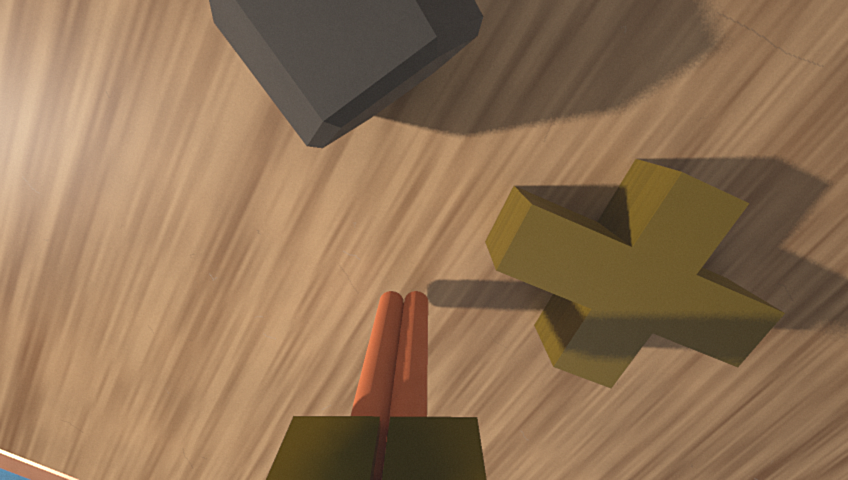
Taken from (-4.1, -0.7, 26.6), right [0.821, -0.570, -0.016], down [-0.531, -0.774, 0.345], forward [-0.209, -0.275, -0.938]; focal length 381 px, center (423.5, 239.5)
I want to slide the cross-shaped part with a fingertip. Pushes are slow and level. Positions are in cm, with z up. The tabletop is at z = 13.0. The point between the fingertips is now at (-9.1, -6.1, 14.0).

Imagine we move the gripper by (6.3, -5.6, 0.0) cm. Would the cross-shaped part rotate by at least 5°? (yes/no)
yes

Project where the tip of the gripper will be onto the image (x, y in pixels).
(624, 329)

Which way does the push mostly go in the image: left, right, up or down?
right

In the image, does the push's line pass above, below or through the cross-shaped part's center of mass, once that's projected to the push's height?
Below it

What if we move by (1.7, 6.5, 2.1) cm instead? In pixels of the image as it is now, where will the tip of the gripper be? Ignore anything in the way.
(310, 137)

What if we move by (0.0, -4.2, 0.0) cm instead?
(464, 379)

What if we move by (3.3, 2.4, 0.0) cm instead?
(440, 205)

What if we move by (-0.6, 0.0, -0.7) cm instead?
(393, 303)

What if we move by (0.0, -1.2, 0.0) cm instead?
(422, 327)

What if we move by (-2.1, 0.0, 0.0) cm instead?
(360, 331)

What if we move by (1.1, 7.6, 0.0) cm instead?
(291, 113)
